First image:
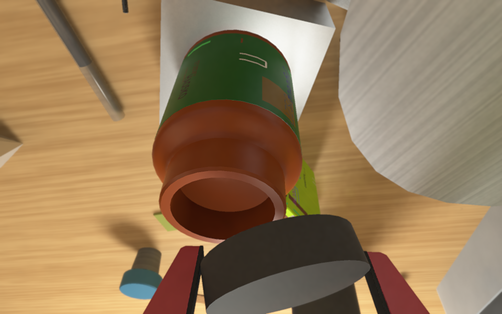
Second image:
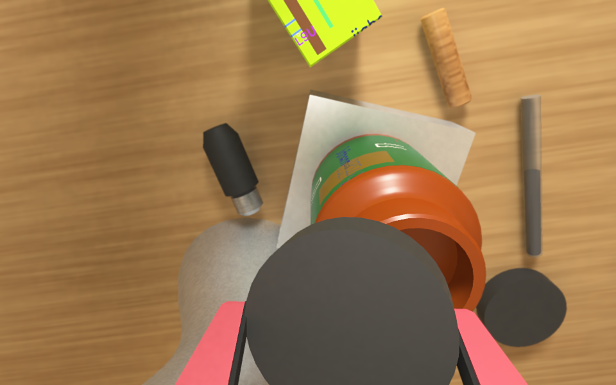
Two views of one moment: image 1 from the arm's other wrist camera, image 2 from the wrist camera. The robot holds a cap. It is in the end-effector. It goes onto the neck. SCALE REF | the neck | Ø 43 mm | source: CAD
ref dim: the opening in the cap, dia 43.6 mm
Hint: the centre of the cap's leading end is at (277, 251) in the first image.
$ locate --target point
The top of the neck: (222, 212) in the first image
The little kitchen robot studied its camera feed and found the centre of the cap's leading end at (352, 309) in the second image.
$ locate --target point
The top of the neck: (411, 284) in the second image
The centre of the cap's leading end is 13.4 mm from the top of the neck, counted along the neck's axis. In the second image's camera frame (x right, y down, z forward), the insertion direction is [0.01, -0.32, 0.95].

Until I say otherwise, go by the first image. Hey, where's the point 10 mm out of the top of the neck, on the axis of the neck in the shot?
(220, 238)
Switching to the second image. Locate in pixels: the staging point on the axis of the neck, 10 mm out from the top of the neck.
(420, 305)
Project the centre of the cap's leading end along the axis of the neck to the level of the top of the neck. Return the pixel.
(348, 280)
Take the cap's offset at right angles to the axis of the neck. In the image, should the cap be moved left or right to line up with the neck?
Right
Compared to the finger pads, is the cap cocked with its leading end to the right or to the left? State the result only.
Right
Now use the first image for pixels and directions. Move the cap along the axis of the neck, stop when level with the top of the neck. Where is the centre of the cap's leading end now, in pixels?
(276, 215)
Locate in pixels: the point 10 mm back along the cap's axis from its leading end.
(286, 284)
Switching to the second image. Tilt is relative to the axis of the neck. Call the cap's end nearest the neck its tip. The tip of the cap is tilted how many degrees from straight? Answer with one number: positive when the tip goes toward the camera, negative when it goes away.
-13°
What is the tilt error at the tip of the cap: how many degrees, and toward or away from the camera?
13° away from the camera
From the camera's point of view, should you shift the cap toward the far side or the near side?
The far side
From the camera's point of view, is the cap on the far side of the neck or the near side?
The near side
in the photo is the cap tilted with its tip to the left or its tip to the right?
right
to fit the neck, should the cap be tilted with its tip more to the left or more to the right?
left
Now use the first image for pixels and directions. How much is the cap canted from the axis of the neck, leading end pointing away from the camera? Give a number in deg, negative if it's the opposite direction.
-9
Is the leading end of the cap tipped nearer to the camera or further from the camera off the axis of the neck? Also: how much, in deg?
9° nearer
